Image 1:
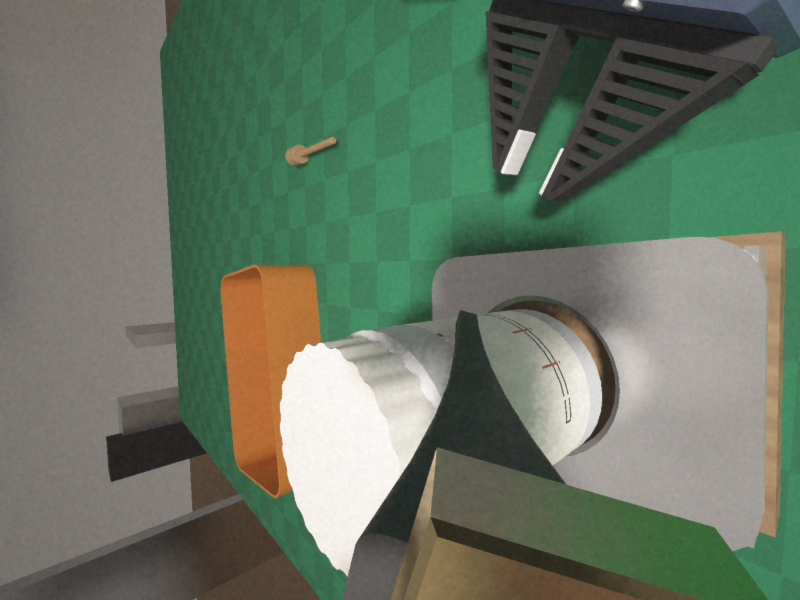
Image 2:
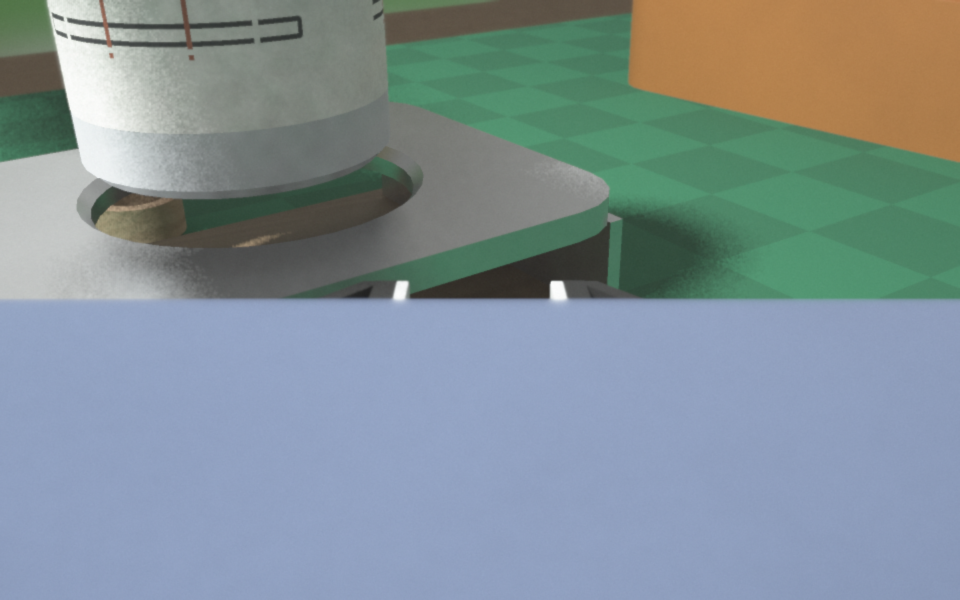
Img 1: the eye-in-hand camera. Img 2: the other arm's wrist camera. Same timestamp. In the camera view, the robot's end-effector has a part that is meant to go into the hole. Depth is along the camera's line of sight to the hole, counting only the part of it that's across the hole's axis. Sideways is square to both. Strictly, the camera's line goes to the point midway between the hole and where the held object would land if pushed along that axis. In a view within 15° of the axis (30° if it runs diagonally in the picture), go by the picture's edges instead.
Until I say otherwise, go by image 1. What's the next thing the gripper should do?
It's lined up and straight, so guide it straight in.
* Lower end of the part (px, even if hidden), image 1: (527, 380)
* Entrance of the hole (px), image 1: (532, 375)
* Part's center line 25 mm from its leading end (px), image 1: (489, 395)
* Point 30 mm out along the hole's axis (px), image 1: (487, 391)
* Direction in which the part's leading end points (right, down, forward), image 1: [0.75, -0.06, 0.66]
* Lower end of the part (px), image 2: (242, 151)
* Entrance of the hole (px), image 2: (255, 182)
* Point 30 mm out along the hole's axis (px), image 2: (234, 18)
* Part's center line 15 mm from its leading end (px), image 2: (231, 70)
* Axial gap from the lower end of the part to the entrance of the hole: 6.1 mm
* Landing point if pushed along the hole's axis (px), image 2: (246, 182)
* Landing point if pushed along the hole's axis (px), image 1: (535, 377)
